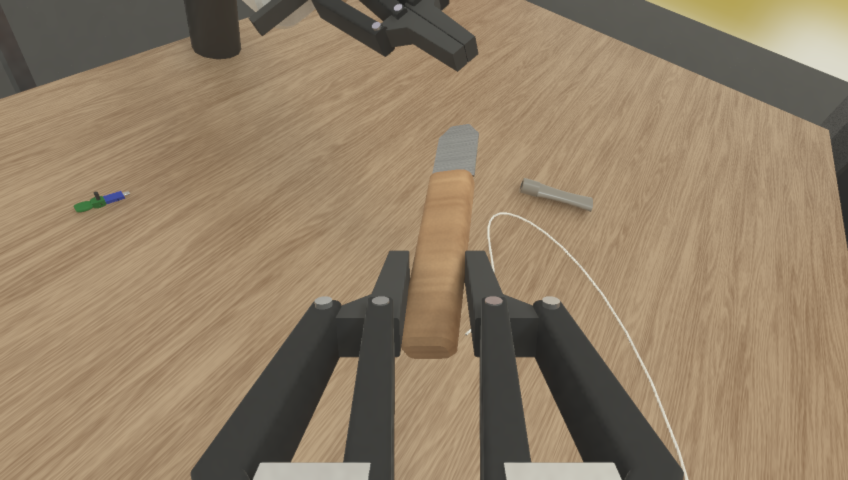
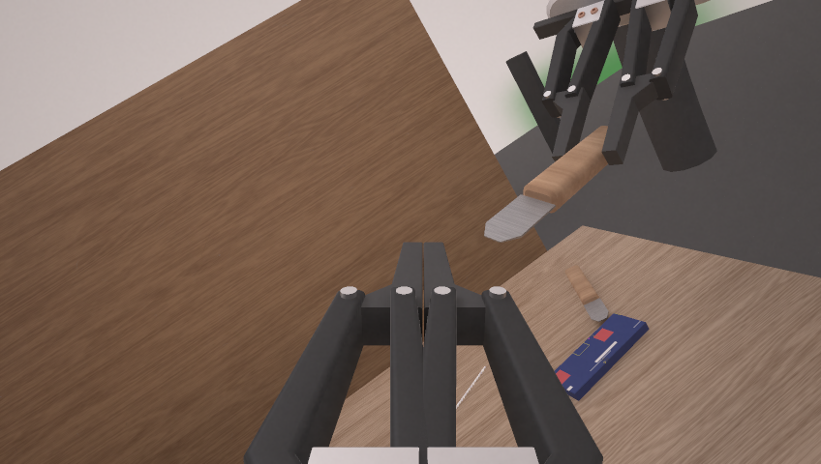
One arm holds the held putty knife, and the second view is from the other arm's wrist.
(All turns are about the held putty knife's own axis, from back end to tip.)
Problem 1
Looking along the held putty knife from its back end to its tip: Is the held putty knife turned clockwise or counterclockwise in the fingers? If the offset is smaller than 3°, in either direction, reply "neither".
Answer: Counterclockwise
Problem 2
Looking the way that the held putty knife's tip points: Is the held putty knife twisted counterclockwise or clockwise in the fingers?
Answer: Counterclockwise
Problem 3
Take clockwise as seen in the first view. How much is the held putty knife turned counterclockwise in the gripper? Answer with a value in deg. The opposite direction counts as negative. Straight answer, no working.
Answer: 15.7
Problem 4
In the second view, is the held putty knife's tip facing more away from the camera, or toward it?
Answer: Toward
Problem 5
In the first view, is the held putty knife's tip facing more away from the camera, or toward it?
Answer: Away
